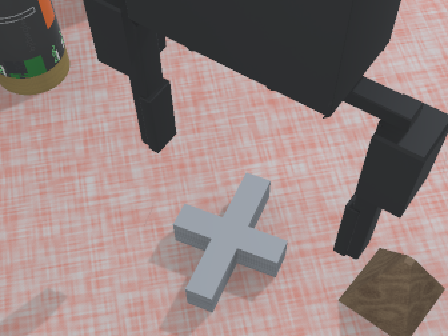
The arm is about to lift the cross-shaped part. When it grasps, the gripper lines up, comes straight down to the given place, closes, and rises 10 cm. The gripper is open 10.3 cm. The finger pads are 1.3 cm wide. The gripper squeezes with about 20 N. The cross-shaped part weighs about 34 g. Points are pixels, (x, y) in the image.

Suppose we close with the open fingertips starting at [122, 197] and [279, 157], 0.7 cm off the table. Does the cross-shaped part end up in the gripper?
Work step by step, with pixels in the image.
Way in: clear.
Between the pads: nothing. They close 0.6 cm to the side of it.
Answer: No
